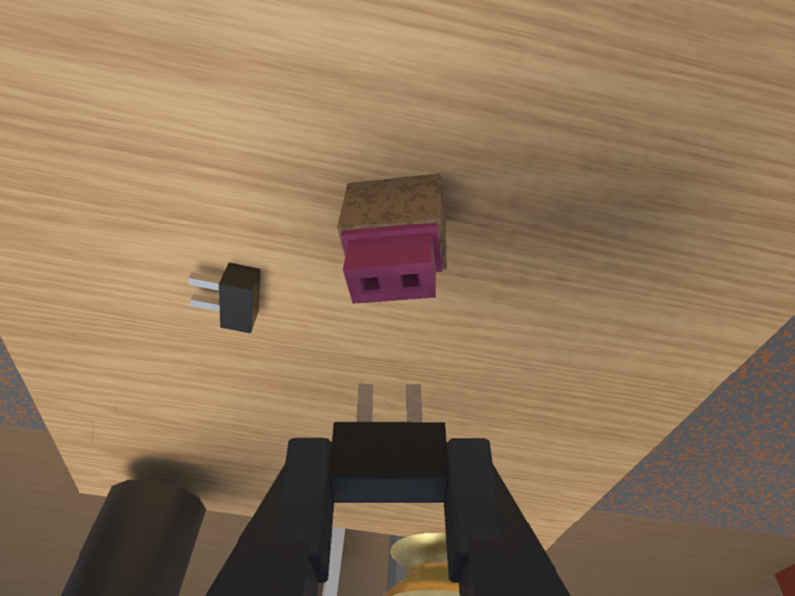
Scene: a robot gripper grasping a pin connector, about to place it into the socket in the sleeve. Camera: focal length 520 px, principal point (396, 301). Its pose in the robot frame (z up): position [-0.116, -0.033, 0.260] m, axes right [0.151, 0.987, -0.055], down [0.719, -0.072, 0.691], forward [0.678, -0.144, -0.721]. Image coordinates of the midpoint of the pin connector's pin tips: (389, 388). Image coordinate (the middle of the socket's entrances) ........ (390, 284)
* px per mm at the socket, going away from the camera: 2.5

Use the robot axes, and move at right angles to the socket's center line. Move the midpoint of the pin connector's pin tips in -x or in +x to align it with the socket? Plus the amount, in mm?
-x, 4 mm

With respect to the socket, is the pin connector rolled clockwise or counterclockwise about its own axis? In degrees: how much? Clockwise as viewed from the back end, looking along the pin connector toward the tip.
clockwise, 10°

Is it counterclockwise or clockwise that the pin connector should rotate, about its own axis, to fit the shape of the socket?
counterclockwise

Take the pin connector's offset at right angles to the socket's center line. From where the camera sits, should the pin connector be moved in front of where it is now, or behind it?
in front

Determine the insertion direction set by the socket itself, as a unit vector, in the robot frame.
[0.00, 0.00, -1.00]
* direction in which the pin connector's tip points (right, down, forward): [0.00, -0.73, 0.68]

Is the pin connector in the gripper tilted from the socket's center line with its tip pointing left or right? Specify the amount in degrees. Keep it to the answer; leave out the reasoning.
left, 4°

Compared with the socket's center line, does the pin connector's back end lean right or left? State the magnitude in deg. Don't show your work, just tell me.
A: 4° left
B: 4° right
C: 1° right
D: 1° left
B

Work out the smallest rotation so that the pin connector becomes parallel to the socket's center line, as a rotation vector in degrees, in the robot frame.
[3, -4, 0]
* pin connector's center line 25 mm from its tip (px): (389, 486)
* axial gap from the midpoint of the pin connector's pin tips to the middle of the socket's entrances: 35 mm
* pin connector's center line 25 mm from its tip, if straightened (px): (382, 482)

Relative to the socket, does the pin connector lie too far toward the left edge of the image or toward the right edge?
It lies too far toward the right edge.

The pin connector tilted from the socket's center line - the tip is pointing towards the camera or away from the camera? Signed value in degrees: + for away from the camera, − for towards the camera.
-3

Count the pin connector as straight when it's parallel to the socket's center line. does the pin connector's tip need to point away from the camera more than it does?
yes

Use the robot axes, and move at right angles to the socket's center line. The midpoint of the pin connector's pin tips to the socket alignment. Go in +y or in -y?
-y
